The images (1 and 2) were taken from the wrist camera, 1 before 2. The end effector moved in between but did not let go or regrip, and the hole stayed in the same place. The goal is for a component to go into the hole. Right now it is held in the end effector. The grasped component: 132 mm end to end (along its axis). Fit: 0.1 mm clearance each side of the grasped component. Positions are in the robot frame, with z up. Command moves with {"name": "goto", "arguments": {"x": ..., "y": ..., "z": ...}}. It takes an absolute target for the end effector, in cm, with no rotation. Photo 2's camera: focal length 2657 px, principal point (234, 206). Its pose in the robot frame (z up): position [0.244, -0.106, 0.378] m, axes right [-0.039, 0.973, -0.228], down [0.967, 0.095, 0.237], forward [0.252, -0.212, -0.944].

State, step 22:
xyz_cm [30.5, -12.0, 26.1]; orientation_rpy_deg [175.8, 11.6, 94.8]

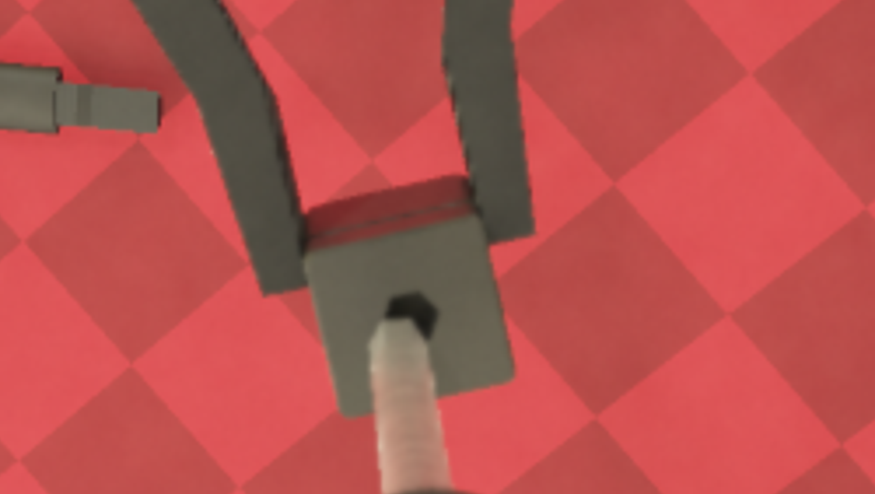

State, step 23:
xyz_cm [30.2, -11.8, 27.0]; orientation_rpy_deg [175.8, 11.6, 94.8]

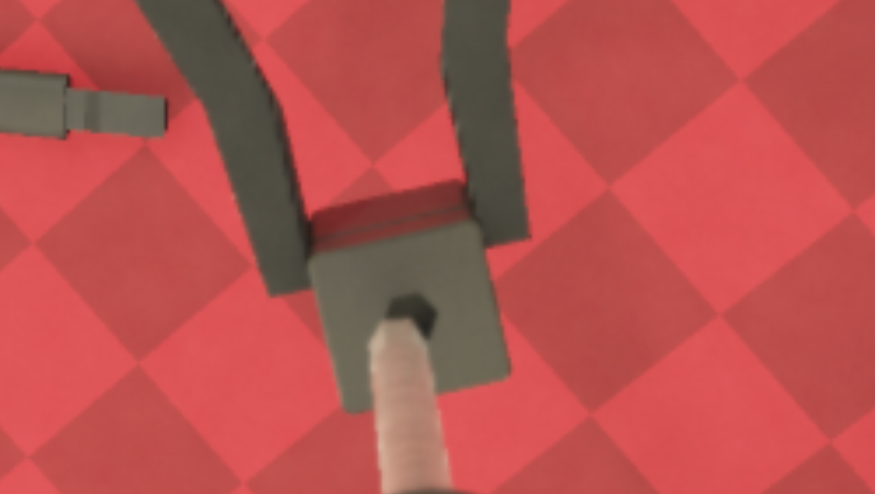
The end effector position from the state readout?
[30.2, -11.8, 27.0]
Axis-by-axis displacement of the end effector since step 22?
[-0.3, 0.2, 0.9]
